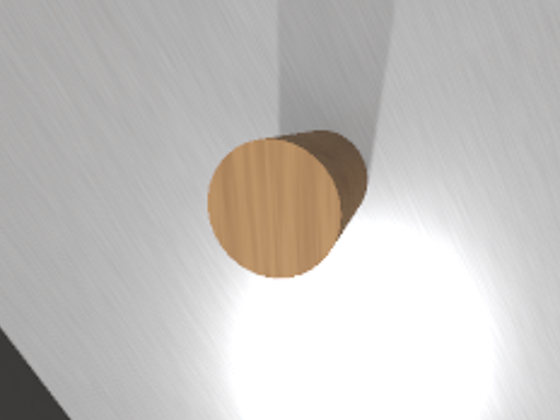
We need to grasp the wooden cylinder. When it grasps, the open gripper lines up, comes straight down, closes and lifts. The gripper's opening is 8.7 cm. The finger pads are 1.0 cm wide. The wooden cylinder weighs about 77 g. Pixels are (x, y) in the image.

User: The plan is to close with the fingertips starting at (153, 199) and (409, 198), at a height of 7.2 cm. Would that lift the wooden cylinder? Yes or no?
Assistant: Yes
